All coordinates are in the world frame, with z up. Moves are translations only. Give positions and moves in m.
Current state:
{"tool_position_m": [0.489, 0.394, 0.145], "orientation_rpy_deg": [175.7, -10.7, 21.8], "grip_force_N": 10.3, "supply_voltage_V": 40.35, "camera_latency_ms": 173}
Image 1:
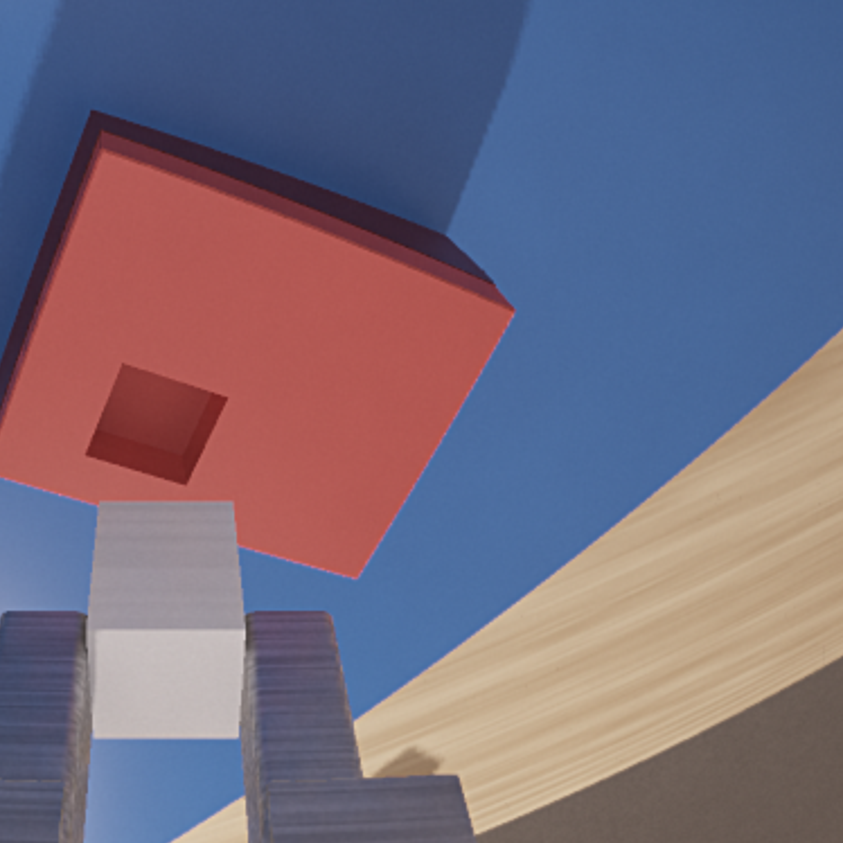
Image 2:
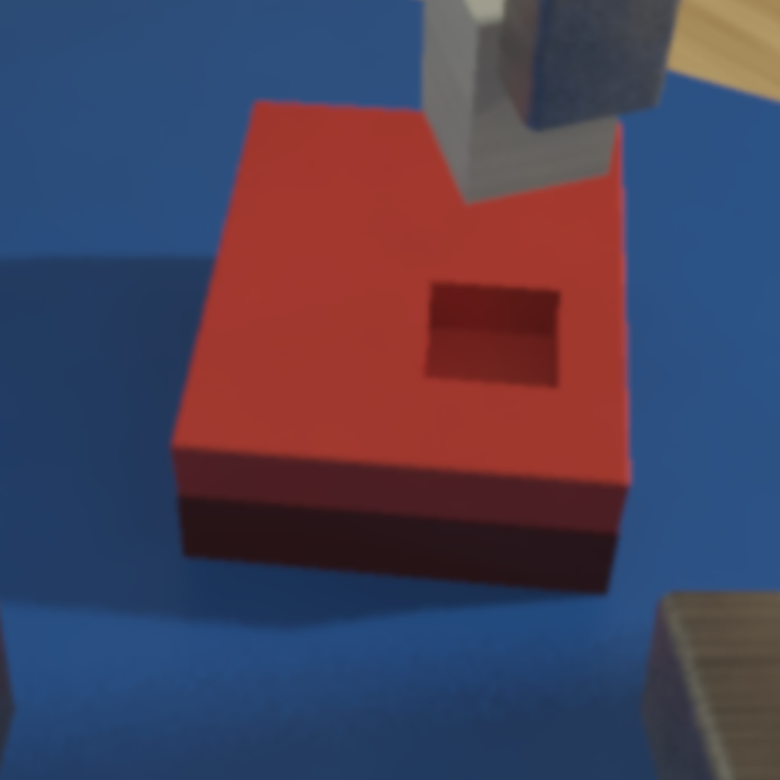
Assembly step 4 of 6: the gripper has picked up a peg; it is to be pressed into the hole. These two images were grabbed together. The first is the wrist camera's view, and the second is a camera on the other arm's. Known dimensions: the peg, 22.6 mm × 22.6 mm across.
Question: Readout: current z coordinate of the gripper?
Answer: 0.145
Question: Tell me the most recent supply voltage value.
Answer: 40.35 V
